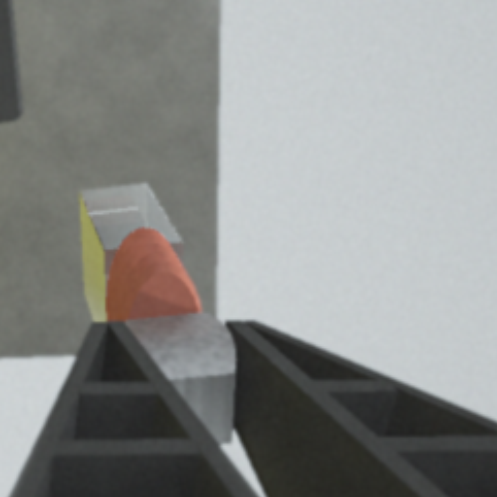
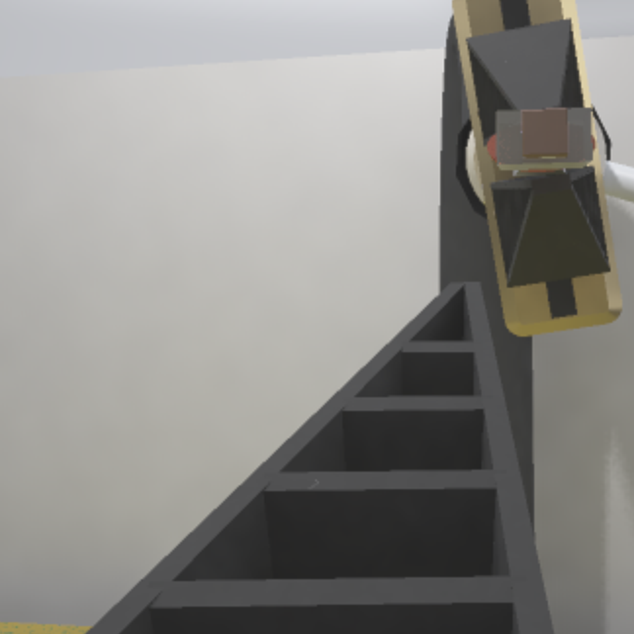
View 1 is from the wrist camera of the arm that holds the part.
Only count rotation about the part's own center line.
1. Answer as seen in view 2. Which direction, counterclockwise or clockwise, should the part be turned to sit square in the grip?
counterclockwise
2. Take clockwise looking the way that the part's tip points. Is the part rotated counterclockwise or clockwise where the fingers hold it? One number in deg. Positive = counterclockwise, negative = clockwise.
8
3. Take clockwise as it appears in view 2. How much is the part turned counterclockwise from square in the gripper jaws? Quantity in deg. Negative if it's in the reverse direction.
-8
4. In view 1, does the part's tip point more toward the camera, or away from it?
away
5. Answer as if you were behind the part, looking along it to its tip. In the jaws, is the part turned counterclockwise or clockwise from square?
counterclockwise
